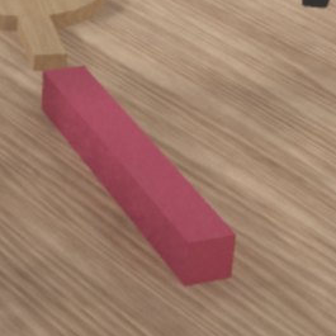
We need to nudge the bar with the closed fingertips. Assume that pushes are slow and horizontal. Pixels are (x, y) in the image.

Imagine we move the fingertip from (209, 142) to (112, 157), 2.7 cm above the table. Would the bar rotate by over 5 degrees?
Yes
